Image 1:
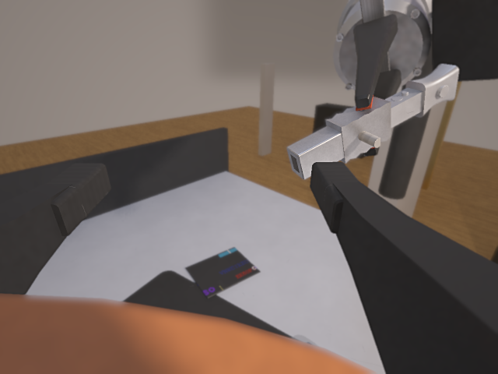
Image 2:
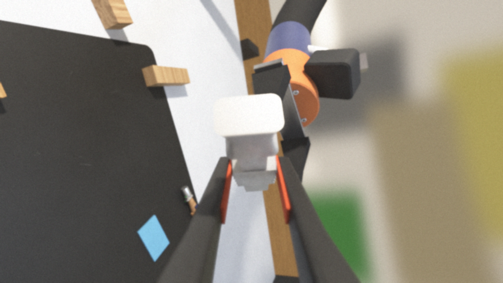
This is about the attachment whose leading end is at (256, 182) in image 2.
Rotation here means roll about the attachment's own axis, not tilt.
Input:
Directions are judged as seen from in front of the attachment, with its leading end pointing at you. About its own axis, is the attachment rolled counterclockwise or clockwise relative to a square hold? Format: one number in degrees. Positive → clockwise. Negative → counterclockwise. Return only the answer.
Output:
4
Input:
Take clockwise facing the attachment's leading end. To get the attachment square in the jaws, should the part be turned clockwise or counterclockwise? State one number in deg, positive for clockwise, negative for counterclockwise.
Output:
-4
